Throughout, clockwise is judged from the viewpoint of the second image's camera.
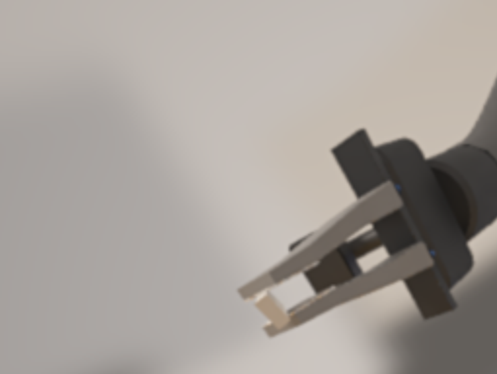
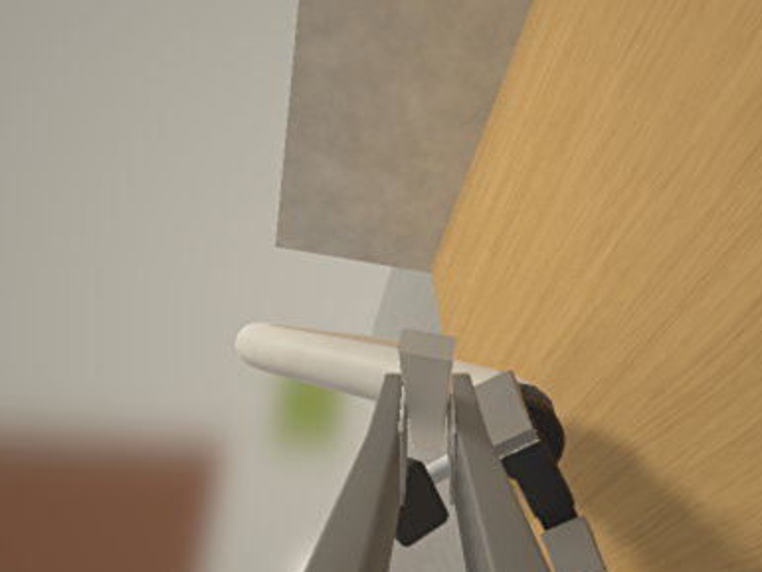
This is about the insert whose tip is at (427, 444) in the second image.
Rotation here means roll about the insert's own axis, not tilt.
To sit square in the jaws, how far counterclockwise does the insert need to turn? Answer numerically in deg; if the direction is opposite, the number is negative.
11
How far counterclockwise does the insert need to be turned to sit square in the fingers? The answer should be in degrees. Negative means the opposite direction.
11
